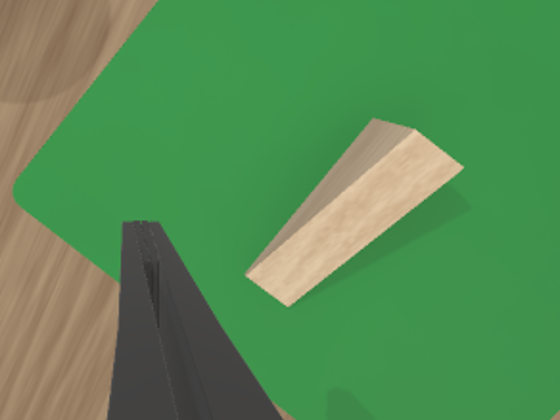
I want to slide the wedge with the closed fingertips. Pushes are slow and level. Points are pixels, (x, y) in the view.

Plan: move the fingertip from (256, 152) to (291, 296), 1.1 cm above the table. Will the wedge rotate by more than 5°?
Yes.
